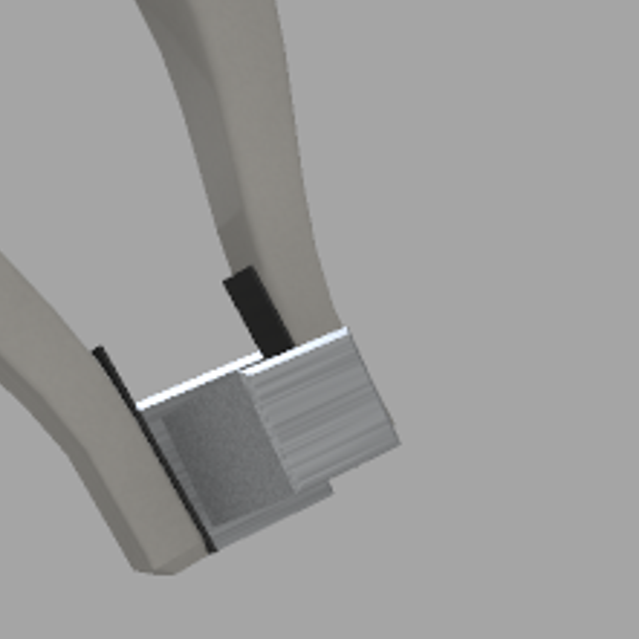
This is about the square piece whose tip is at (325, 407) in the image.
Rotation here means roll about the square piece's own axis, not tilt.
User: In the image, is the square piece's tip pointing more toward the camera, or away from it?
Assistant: toward
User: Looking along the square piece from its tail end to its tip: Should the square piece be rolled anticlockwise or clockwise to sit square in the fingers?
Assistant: clockwise
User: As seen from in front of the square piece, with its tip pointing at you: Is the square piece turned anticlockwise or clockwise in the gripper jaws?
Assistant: clockwise
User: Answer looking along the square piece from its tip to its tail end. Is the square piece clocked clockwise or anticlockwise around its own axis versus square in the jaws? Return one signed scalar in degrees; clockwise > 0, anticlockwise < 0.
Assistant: 6
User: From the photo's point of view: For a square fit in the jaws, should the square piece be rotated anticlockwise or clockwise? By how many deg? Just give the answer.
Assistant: 6 degrees anticlockwise
